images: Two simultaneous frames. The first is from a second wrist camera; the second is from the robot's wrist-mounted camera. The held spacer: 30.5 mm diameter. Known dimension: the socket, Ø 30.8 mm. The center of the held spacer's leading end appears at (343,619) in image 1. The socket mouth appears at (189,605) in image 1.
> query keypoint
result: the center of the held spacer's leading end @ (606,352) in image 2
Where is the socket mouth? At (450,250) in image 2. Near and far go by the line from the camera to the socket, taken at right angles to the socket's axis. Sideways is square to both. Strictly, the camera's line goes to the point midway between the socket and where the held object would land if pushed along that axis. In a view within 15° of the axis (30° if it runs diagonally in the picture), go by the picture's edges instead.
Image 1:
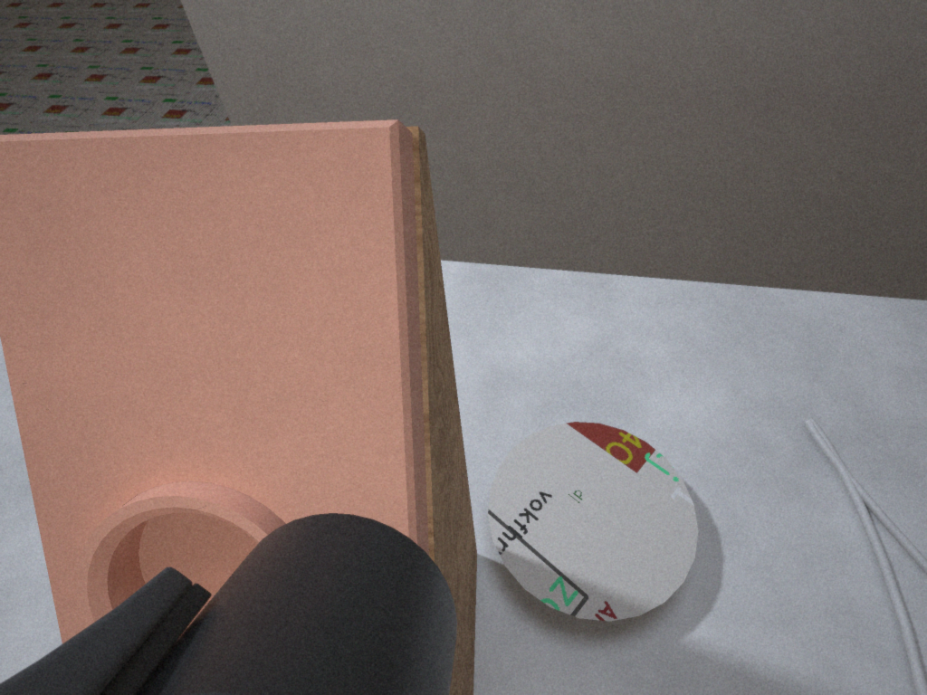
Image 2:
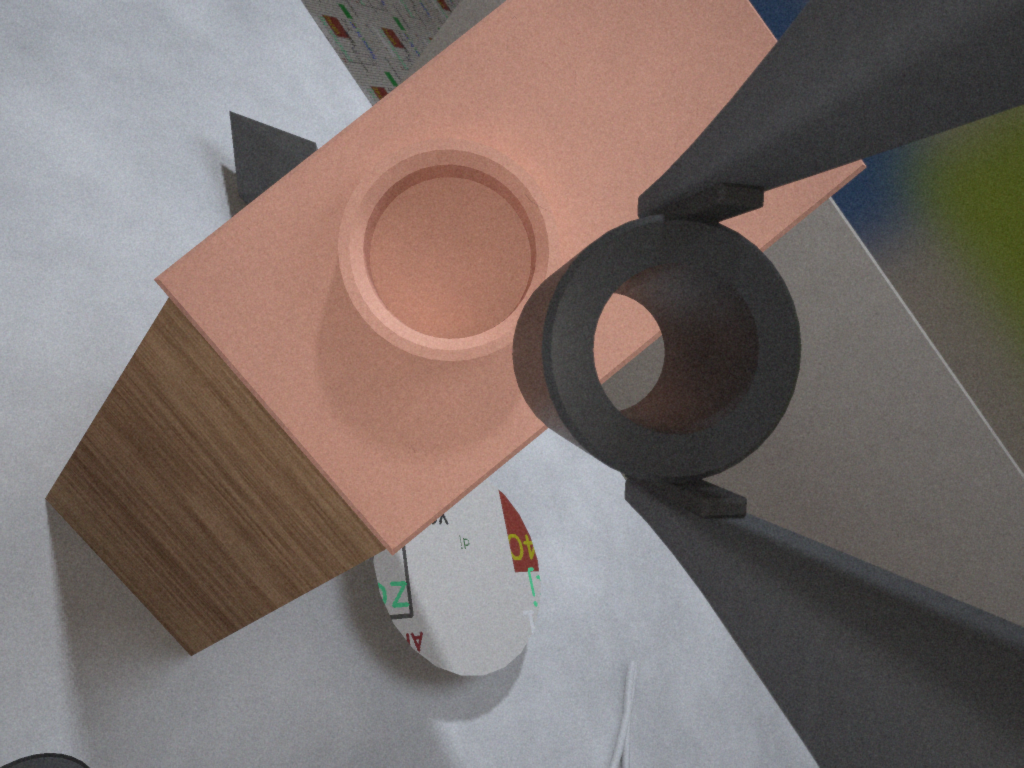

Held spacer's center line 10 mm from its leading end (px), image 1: (318,677)
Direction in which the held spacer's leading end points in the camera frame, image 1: [0.08, -0.18, 0.98]
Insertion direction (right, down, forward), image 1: [0.07, -0.21, 0.97]
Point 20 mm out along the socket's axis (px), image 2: (448,229)
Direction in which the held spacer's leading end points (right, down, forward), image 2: [-0.11, -0.03, 0.99]
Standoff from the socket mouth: 12.3 mm
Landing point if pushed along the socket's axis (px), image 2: (590,351)
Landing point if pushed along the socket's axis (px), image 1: (365,564)

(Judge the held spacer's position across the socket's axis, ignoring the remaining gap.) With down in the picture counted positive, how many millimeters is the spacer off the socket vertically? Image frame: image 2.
17.7 mm

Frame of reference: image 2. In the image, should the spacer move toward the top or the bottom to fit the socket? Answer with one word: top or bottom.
top

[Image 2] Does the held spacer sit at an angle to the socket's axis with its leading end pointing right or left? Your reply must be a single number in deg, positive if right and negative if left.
-1

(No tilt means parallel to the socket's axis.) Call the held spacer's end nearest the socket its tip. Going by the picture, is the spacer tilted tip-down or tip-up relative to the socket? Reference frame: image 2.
tip-down

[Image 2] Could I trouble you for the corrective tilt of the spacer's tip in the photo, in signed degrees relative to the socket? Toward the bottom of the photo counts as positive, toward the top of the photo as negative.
-2°

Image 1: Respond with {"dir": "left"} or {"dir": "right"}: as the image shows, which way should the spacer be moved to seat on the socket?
{"dir": "left"}

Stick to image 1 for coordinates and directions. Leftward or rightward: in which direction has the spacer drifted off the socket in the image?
Rightward
